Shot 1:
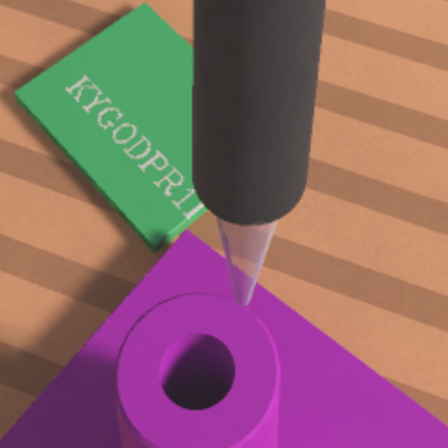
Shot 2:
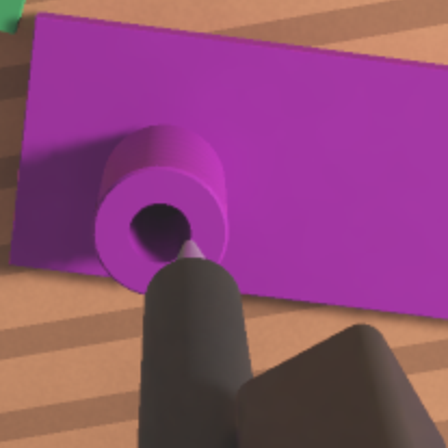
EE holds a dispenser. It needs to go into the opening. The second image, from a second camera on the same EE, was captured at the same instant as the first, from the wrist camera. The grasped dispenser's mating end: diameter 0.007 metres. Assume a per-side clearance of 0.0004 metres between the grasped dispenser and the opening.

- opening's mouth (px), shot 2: (159, 233)
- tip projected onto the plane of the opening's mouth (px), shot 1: (242, 366)
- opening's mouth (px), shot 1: (197, 371)
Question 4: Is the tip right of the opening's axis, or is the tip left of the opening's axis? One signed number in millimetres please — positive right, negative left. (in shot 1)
5
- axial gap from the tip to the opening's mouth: 14 mm
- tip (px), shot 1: (242, 299)
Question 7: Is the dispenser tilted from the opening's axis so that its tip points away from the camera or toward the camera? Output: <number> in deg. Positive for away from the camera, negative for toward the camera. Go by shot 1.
-1
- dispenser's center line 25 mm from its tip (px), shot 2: (193, 314)
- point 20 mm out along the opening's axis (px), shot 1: (192, 271)
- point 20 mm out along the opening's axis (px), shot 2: (155, 285)
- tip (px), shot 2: (189, 246)
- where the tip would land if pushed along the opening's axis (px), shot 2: (190, 212)
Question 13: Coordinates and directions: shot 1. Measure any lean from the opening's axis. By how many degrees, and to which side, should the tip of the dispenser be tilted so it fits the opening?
2° to the right
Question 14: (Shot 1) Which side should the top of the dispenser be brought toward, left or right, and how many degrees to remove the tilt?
Left, 2°
